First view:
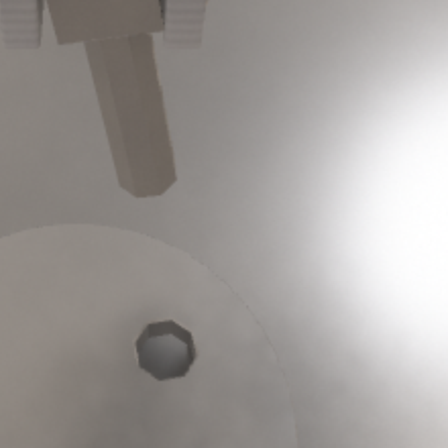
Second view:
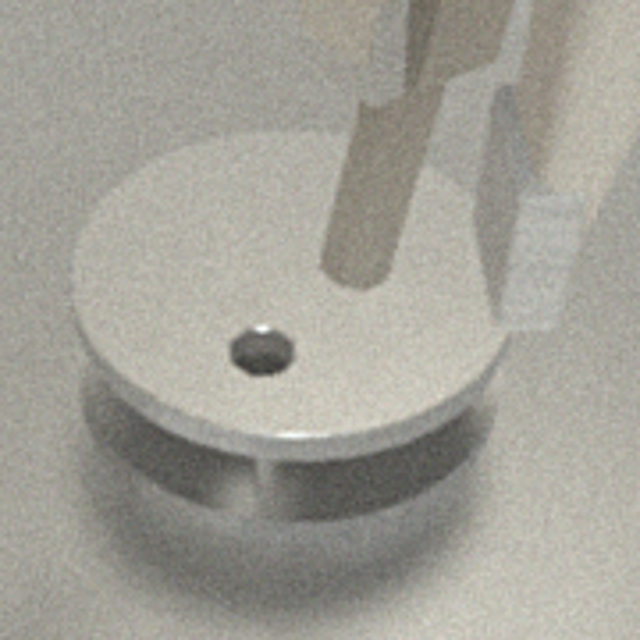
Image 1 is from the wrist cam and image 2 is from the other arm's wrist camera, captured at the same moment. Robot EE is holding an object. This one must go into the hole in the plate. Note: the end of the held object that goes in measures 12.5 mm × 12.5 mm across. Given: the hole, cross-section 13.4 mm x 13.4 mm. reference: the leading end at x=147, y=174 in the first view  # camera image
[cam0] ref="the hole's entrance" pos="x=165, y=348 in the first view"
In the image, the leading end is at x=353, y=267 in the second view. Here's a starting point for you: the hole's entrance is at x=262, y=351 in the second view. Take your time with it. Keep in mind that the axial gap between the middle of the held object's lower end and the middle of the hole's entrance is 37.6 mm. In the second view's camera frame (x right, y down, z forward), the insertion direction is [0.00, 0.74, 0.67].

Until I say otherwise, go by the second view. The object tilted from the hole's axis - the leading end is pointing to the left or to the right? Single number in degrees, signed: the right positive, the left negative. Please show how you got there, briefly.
Leading end at x=353, y=267
50 mm back along its center line: x=417, y=39
If it were straight, that would be at x=374, y=41
The difference has a component of 43.1 px to the right
At about 6.2 px/mm, that's 43.1 / 6.2 = 7.0 mm
Its tail end leans asin(7.0 / 50) = 8° that way, so its leading end points to the left
Answer: -8

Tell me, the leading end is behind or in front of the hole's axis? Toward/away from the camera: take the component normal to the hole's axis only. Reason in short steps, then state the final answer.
The second view: leading end at x=353, y=267, hole at x=262, y=351
The first view: leading end at x=147, y=174, hole at x=165, y=348
Let g be the gap along the axis, d the offset away from the second view's camera, and s the offset to the right in the second view
s ≈ 16.8 mm
In the second view it looks 16.1 mm out along the axis: 0.69 g + 0.72 d - 0.03 s = 16.1
In the first view it looks 35.1 mm out along the axis: 0.43 g - 0.68 d + 0.59 s = 35.1
Solving: g = 37.8 mm, d = -13.1 mm
Answer: in front

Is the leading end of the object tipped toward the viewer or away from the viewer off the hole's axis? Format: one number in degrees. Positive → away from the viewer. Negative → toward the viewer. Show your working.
If it were straight, the object would be seen about 47° from end-on
It's seen about 50° from end-on
Its tail end leans 50 - 47 = 3° away from the viewer, so its leading end points toward the viewer
Answer: -3

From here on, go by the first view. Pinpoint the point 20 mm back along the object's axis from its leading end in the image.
x=134, y=111

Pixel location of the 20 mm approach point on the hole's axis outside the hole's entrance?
x=165, y=304

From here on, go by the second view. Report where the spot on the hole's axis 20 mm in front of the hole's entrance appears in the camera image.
x=265, y=282

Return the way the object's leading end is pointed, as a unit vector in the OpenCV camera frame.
[-0.14, 0.75, 0.64]

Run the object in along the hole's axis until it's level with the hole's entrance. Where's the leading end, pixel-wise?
x=340, y=403

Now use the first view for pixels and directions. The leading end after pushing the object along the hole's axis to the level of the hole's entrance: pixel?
x=149, y=265

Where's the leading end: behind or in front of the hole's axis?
behind

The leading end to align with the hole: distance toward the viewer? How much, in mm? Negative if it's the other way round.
21.0
